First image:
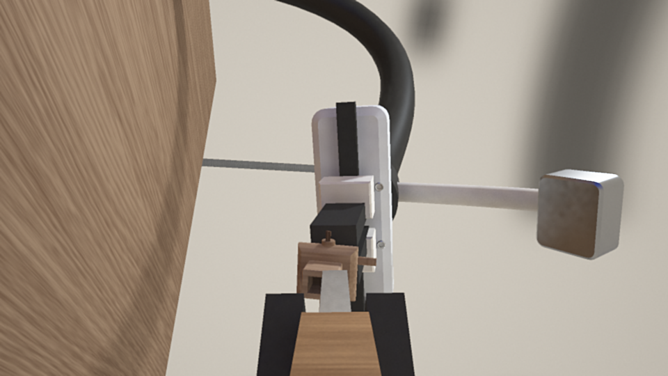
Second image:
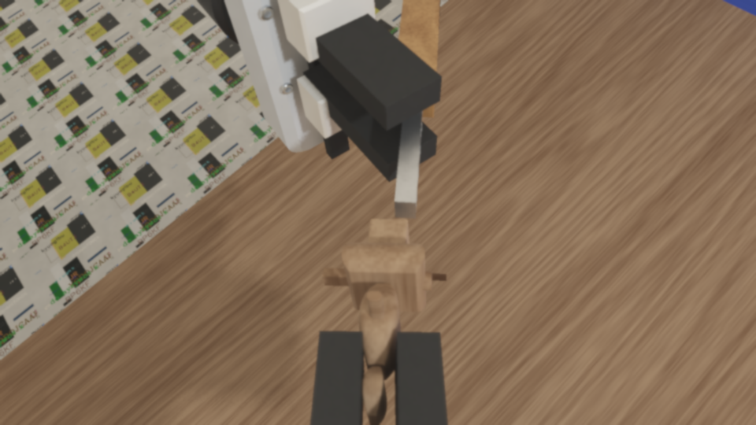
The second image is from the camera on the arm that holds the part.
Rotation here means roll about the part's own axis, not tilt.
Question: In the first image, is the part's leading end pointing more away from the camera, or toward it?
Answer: toward
